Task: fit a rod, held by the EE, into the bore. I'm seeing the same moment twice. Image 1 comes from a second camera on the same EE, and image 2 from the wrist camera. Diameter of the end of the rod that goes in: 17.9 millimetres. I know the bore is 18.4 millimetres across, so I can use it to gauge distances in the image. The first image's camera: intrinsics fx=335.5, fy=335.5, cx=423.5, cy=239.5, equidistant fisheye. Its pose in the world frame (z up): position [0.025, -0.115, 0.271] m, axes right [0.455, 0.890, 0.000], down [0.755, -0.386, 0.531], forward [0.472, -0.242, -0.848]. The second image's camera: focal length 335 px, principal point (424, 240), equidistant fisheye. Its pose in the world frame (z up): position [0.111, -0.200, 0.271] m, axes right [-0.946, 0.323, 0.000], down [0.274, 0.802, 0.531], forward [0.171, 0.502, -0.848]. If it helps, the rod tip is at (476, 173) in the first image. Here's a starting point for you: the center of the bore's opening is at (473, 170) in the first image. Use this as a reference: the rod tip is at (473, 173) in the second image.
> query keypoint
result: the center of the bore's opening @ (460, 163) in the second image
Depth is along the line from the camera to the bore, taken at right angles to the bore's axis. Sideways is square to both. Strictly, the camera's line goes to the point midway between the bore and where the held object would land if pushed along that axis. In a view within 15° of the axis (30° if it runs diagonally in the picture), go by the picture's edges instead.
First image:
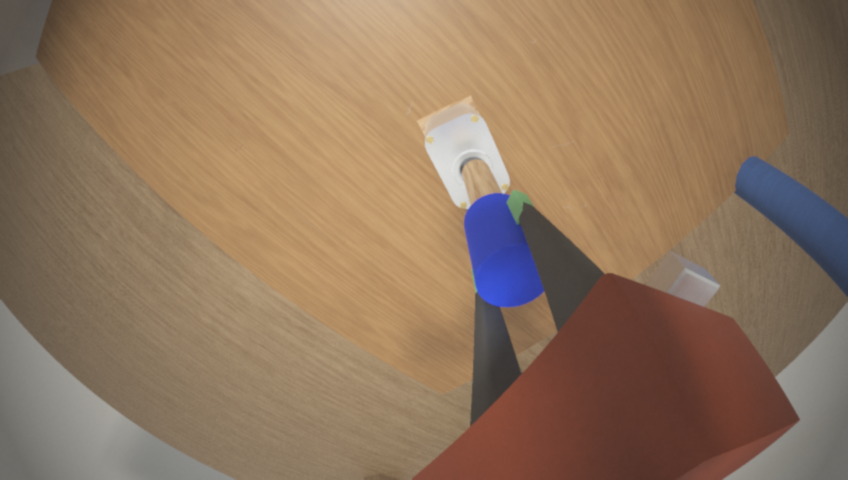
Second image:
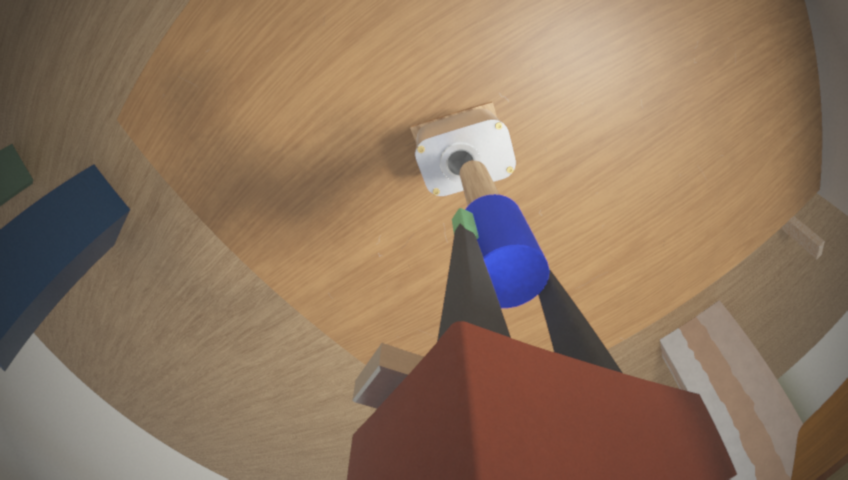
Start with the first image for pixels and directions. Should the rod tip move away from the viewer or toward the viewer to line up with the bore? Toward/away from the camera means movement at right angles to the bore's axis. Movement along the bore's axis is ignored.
Away
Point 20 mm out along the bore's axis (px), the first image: (477, 181)
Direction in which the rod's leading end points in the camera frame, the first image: [0.00, -0.53, 0.85]
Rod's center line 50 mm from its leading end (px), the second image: (487, 210)
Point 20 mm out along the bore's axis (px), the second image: (464, 174)
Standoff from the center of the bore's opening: 0.0202 m
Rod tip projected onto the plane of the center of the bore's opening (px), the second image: (469, 163)
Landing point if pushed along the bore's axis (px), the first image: (472, 162)
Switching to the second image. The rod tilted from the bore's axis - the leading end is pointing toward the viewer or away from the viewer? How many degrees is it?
0°
